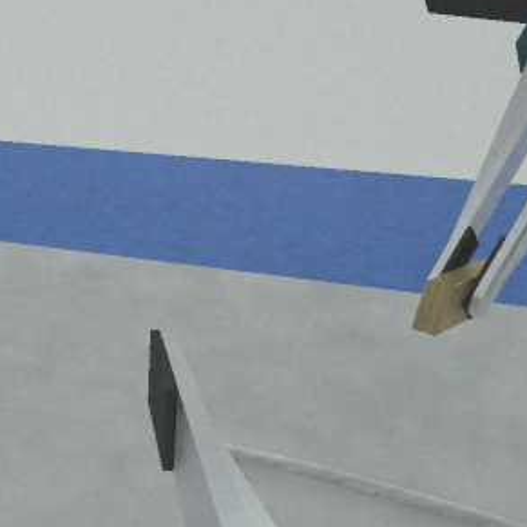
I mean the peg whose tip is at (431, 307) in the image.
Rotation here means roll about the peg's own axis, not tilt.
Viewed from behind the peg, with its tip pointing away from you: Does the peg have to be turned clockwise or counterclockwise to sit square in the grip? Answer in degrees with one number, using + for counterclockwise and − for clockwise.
3
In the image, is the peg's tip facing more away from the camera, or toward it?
toward
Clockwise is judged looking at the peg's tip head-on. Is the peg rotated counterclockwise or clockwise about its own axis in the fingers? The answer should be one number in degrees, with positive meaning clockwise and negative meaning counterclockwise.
-3
